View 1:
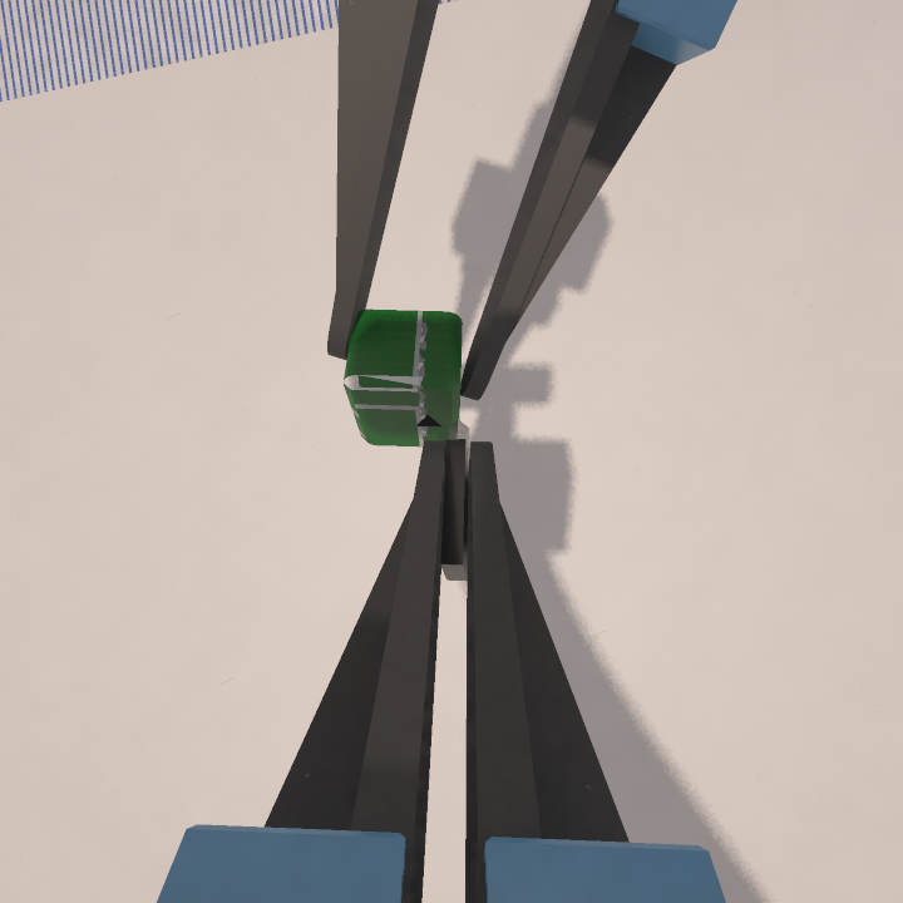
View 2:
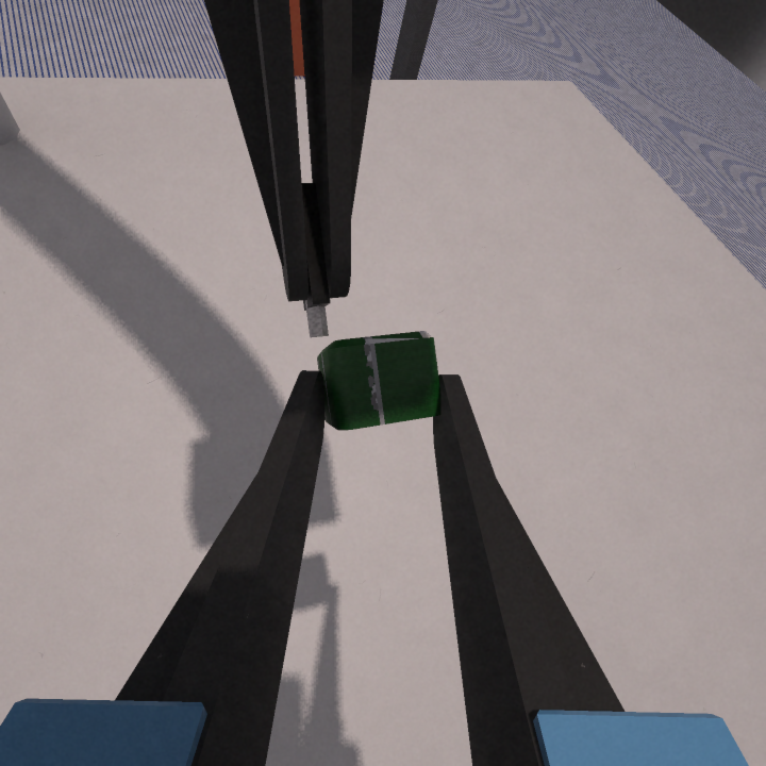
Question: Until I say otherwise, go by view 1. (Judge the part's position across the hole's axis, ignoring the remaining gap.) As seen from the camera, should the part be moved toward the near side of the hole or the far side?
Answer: far
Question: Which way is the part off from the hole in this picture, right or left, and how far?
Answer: Right, 7.3 mm
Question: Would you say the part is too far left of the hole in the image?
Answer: No
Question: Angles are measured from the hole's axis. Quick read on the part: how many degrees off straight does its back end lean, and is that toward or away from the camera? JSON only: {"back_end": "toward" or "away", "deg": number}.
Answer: {"back_end": "toward", "deg": 3}
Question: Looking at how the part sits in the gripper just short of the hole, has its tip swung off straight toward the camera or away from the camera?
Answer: Its tip has swung 3° away from the camera.
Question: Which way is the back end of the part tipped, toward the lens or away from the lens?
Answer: Toward the lens
